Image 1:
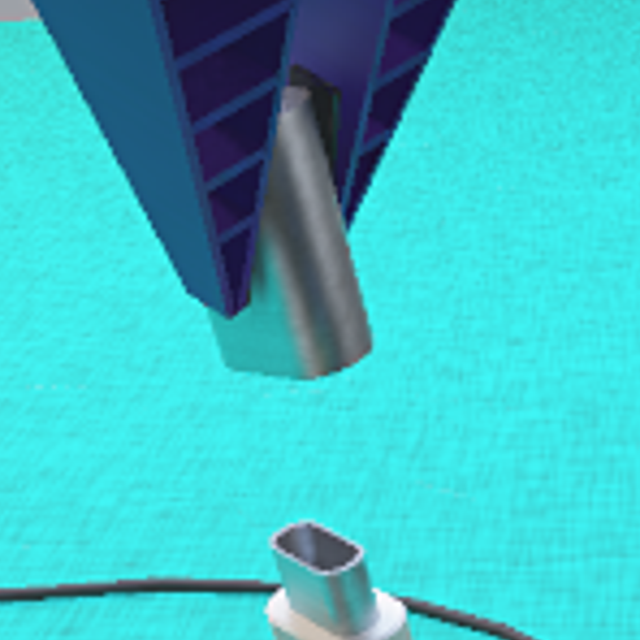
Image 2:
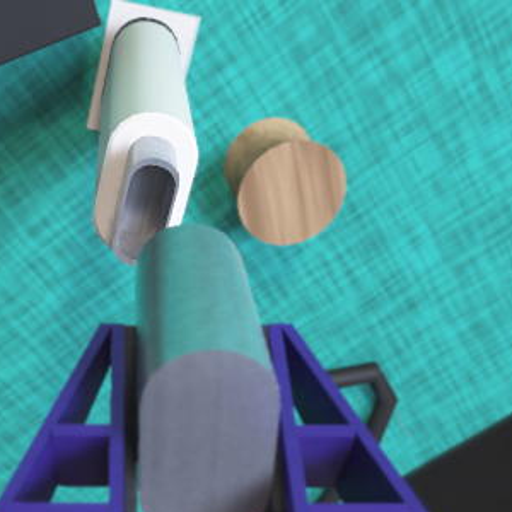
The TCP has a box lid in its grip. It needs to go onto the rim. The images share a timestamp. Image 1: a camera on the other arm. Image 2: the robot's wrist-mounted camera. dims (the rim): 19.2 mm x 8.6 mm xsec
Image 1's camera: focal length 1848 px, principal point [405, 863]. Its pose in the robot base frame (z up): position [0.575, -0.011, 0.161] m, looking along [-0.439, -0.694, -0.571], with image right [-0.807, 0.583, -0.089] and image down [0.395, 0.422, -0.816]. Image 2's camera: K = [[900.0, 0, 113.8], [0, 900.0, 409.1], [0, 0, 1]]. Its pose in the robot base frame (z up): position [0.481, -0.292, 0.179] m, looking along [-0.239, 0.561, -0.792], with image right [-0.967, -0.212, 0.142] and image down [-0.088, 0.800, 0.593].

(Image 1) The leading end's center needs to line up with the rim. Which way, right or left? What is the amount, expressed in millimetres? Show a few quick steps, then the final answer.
Leading end at [298, 353], rim at [316, 547]
Gap along the axis ≈ 29.7 mm
Pushed straight on, it lands at [346, 531]
Its miss has a component of 34.0 px right
Scale that way ≈ 6.54 px/mm
Offset = 34.0 / 6.54 = 5.2 mm
Answer: 5.2 mm left

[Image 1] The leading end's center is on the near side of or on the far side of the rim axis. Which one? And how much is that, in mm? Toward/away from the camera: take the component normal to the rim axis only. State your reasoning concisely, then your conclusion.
Image 1: leading end at [298, 353], rim at [316, 547]
Image 2: leading end at [186, 308], rim at [145, 214]
Let g be the gap along the axis, d the offset away from image 1's camera, and s the offset to the right in image 1
s ≈ 5.2 mm
In image 1 it looks 27.0 mm out along the axis: 0.87 g + 0.49 d - 0.01 s = 27.0
In image 2 it looks 13.3 mm out along the axis: 0.39 g - 0.68 d + 0.62 s = 13.3
Solving: g = 29.8 mm, d = 2.3 mm
Answer: 2.3 mm to the far side

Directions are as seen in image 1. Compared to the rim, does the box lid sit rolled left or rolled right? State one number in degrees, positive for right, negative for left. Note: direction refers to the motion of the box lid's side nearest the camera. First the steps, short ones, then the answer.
Across its leading end, its midline runs from [263, 376] to [331, 330]
Matched to the rim, that would run from [256, 374] to [338, 331]
So it's rolled about 13° right
Answer: 13

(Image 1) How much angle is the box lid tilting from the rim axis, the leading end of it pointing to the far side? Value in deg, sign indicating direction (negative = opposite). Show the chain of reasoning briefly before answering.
If it were straight, the box lid would be seen about 66° from end-on
It's seen about 68° from end-on
Its back end leans 68 - 66 = 2° to the far side, so its leading end points to the near side
Answer: -2
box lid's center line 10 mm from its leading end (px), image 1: [278, 286]
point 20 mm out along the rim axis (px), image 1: [282, 429]
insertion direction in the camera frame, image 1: [0.21, 0.74, 0.63]
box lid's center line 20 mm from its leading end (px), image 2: [197, 382]
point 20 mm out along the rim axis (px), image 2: [147, 267]
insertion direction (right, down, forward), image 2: [0.01, -0.57, 0.82]
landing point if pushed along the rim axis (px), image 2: [177, 223]

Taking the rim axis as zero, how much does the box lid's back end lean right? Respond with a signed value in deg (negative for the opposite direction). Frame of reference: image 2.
1

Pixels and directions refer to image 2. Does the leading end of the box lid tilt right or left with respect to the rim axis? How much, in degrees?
1 degree left
